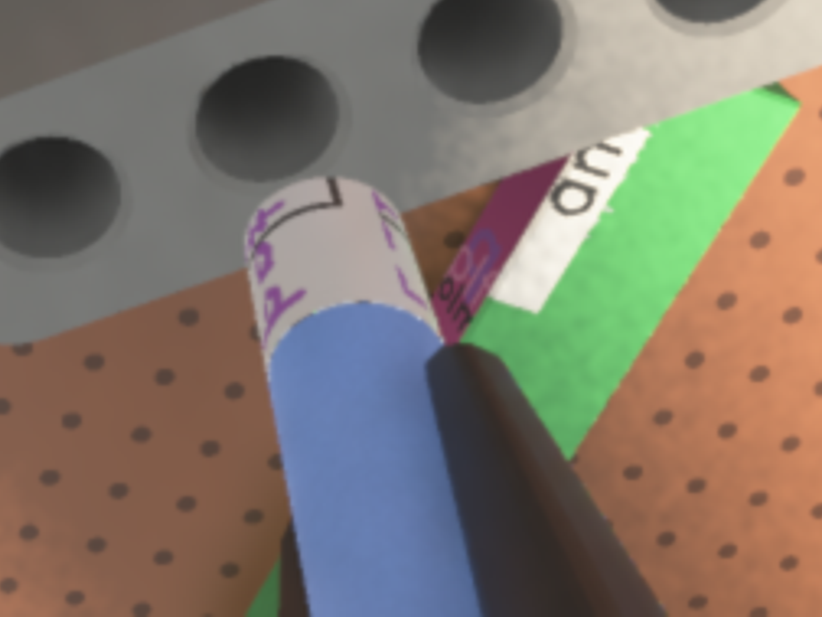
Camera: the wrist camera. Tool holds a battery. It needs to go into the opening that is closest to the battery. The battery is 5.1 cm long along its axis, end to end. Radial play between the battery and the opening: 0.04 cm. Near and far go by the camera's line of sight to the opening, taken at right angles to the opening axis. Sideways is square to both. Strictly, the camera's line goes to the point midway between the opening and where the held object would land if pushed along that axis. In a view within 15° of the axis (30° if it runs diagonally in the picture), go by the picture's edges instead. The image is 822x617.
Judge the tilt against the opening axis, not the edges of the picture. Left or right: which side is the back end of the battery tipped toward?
Left
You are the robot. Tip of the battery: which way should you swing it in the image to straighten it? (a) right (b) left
b
